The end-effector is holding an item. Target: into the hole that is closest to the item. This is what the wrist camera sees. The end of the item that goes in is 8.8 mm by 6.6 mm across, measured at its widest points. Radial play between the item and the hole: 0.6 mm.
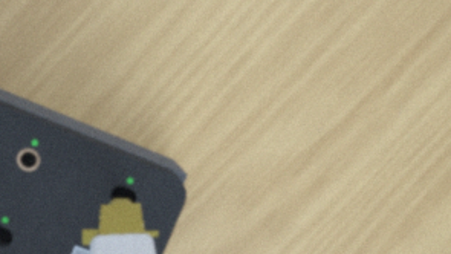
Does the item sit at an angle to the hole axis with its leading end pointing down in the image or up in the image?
Up
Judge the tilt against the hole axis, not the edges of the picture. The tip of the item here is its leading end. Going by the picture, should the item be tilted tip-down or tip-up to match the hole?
tip-down
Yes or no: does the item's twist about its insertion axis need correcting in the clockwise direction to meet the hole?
Yes
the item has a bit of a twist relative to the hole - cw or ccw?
ccw
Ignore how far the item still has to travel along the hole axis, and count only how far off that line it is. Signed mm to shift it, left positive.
-1 mm
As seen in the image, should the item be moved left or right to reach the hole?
Right
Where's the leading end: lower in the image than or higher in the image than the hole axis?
Lower
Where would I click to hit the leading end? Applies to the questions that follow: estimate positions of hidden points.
(120, 205)
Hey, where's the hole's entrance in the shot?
(123, 197)
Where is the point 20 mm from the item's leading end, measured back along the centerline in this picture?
(121, 226)
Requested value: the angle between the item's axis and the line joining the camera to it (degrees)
20
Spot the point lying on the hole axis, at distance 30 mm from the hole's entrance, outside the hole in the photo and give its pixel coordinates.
(124, 215)
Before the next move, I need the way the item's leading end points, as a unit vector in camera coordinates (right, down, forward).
[-0.10, -0.29, 0.95]
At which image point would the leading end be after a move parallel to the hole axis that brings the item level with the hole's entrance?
(120, 203)
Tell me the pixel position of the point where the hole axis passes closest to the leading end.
(123, 199)
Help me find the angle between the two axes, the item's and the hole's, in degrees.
7
